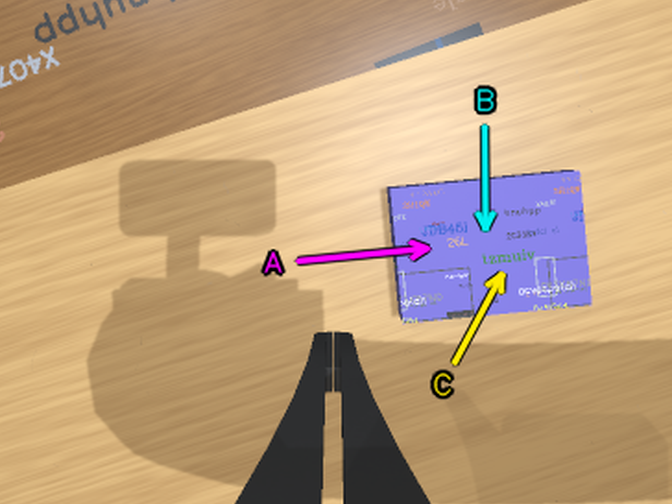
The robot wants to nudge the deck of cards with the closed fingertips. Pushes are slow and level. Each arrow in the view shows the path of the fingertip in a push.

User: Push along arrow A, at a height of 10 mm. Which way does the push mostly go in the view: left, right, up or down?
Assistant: right

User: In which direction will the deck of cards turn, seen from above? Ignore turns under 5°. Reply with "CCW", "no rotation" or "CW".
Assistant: no rotation
